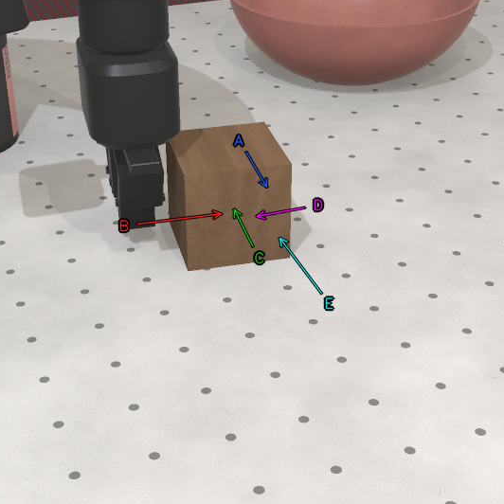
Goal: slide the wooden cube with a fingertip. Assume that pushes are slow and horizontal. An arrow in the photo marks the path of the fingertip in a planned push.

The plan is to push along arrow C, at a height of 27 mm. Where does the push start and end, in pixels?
From [252, 246] to [234, 209]

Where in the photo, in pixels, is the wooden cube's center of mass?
[227, 194]

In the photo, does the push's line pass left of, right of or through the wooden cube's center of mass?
Through it

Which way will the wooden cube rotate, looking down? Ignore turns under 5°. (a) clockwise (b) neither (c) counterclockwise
b
